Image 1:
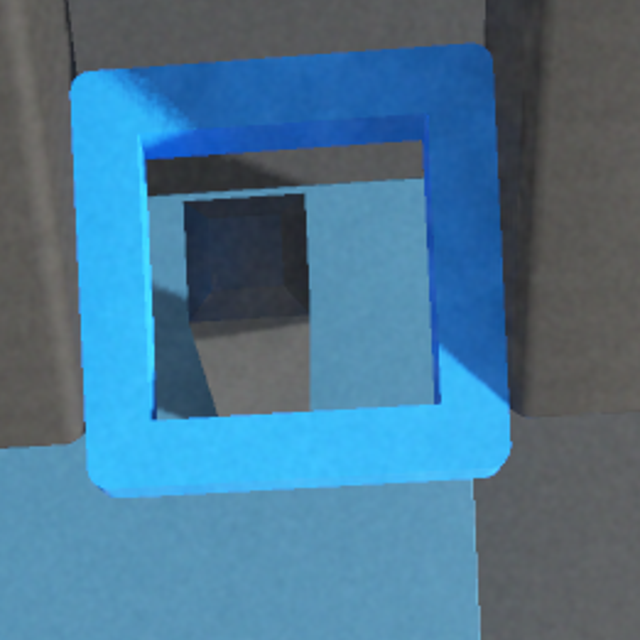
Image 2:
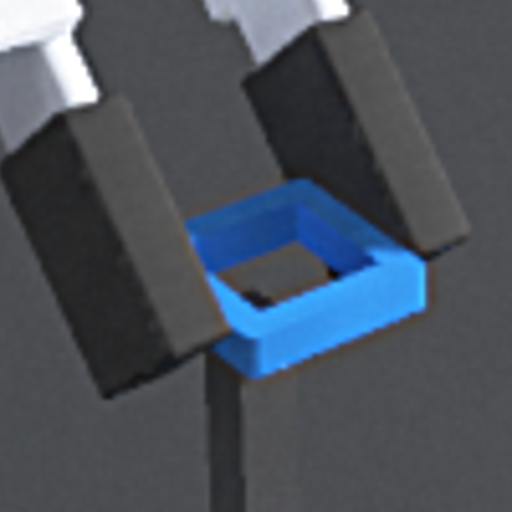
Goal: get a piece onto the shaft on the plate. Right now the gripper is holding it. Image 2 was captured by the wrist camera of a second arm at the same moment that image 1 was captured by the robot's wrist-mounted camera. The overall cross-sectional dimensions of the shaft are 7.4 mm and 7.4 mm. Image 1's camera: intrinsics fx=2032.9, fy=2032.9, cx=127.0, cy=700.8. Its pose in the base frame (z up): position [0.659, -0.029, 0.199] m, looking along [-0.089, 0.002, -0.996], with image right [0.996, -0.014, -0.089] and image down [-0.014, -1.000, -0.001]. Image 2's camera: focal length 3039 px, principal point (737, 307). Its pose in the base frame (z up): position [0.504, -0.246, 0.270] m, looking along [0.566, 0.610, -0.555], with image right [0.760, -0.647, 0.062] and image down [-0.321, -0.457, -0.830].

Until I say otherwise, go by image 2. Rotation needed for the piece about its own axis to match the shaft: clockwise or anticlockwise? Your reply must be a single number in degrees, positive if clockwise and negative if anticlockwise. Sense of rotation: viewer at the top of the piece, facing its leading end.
0.0

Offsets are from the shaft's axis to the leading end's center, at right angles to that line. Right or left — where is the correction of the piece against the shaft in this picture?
Left

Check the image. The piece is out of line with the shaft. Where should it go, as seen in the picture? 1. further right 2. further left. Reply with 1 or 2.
2

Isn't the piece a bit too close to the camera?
Yes
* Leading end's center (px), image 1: (289, 287)
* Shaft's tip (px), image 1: (245, 252)
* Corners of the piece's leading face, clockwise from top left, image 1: (80, 101), (483, 72), (502, 477), (98, 499)
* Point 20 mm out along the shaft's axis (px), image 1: (233, 164)
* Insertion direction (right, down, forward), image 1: [0.09, 0.00, 1.00]
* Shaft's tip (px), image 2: (247, 303)
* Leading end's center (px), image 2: (279, 296)
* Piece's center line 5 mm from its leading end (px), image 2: (278, 259)
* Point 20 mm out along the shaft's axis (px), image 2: (242, 151)
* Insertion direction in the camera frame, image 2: [-0.06, 0.83, 0.55]
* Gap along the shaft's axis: 1.4 mm
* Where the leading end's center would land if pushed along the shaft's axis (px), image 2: (279, 306)
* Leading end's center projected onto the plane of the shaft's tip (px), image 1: (289, 292)
